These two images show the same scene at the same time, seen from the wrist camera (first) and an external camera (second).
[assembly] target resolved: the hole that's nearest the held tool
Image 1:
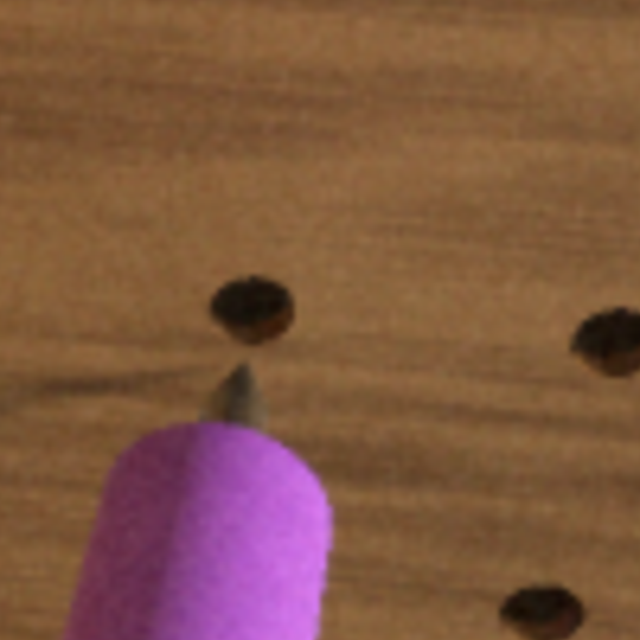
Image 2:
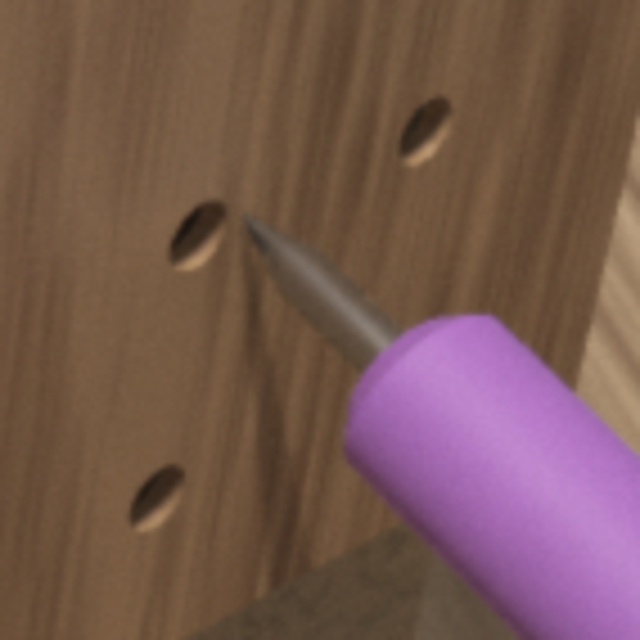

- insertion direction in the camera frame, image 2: [-0.63, -0.48, 0.60]
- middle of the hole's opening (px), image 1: (251, 311)
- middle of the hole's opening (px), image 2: (198, 235)
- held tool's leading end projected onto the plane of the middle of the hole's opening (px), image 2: (240, 213)
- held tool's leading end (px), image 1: (245, 364)

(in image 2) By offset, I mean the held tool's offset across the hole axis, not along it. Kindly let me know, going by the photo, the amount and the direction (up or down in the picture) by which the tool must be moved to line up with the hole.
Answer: Down, 2.7 mm

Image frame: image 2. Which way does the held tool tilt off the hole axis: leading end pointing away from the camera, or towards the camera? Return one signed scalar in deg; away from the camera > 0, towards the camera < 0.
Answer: -5

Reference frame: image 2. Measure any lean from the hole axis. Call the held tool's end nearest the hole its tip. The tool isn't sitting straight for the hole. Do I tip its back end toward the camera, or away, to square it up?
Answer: Toward
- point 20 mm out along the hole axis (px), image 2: (431, 391)

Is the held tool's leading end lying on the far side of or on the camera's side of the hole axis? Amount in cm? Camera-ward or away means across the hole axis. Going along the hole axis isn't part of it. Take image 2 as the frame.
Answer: 0.28 cm to the far side

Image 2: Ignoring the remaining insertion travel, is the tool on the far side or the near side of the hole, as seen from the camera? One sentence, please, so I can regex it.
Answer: It is on the far side.
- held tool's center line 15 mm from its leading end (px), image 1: (218, 494)
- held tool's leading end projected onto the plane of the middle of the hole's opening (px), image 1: (245, 362)
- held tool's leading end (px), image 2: (243, 215)
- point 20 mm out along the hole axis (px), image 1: (283, 510)
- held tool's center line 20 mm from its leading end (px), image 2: (451, 421)

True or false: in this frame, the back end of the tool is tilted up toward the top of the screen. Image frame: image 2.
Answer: False

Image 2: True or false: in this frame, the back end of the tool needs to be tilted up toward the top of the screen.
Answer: True
